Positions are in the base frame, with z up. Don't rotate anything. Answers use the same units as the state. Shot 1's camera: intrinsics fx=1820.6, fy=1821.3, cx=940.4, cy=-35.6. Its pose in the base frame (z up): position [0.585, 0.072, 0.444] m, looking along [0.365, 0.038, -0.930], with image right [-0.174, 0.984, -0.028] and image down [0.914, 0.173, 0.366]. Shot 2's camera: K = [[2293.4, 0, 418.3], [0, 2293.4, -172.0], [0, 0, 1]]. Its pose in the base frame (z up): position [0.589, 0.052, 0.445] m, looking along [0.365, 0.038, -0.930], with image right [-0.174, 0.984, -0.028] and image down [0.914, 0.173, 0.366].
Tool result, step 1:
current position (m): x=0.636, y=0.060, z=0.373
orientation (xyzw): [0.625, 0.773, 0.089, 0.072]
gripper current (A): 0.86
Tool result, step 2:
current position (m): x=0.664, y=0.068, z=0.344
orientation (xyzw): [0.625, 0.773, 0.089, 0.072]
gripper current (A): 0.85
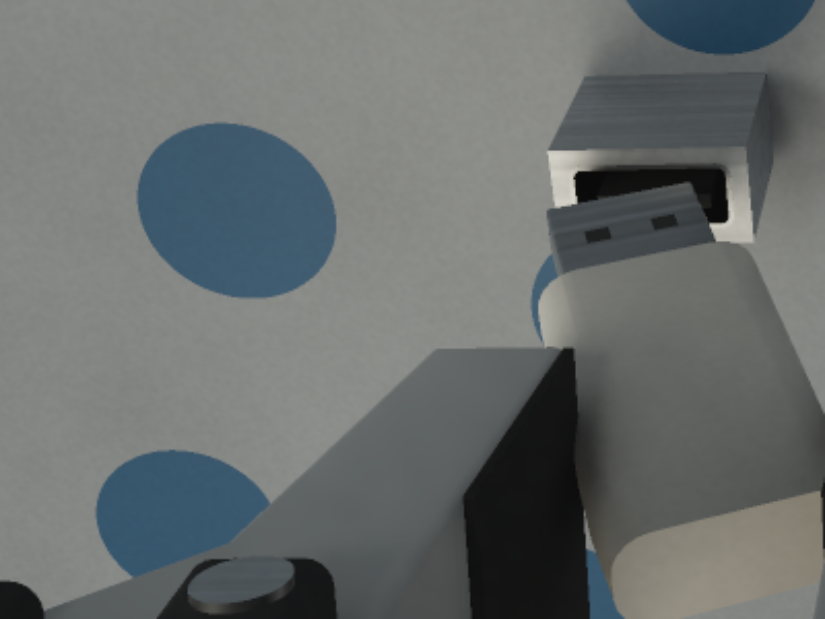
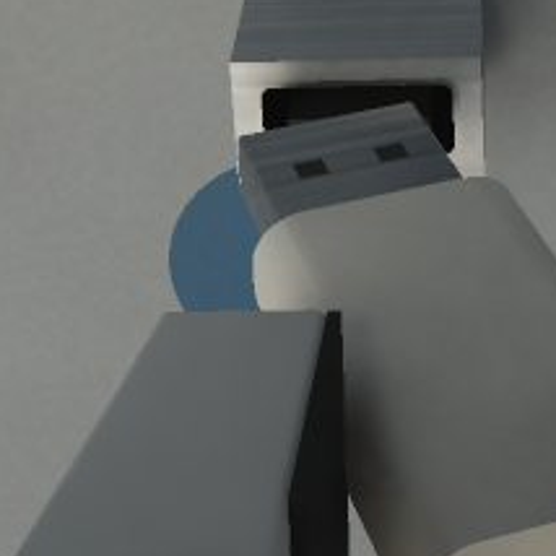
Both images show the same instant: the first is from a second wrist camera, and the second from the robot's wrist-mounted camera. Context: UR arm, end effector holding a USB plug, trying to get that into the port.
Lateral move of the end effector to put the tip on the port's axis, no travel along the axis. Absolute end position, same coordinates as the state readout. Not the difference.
x=0.664, y=0.070, z=0.344
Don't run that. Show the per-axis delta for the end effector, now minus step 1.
x=0.028, y=0.008, z=-0.029
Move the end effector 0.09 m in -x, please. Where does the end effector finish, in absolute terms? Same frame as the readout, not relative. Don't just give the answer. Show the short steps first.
Now at x=0.664, y=0.068, z=0.344
Move by x=-0.090, y=0.000, z=0.000
x: 0.664 - 0.090 = 0.574
y: 0.068 + 0.000 = 0.068
z: 0.344 + 0.000 = 0.344
Answer: x=0.574, y=0.068, z=0.344
